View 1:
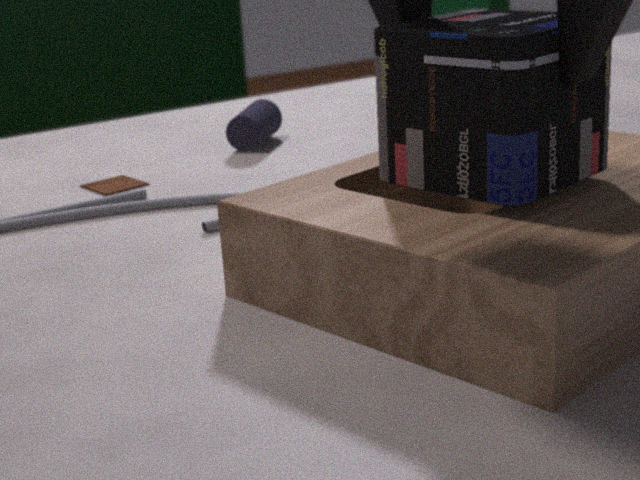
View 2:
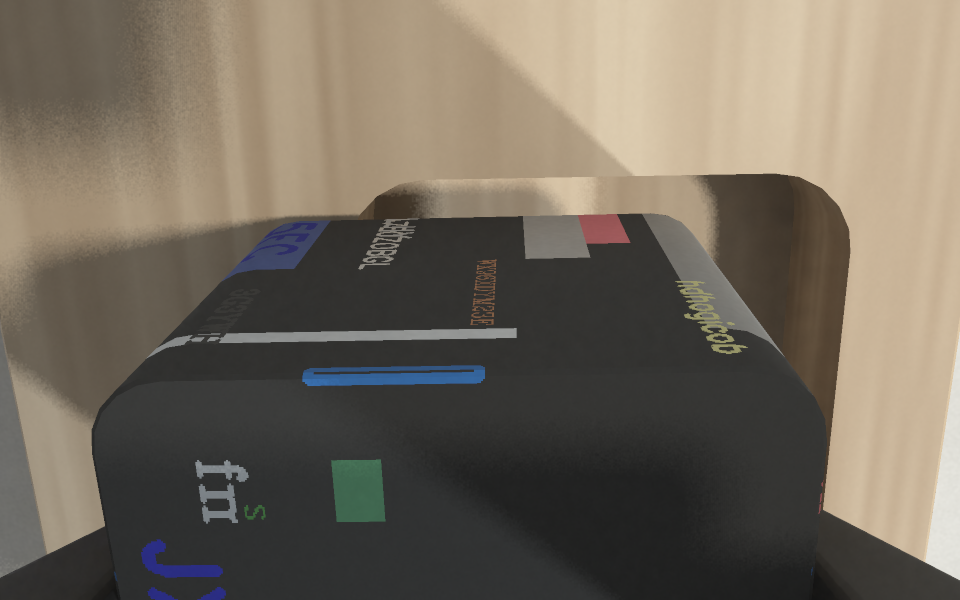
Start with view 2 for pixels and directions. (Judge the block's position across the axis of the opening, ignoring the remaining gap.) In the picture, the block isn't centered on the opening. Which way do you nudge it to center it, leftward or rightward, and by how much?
Rightward, 14.0 mm
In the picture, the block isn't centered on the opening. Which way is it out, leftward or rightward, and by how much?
Leftward, 14.0 mm
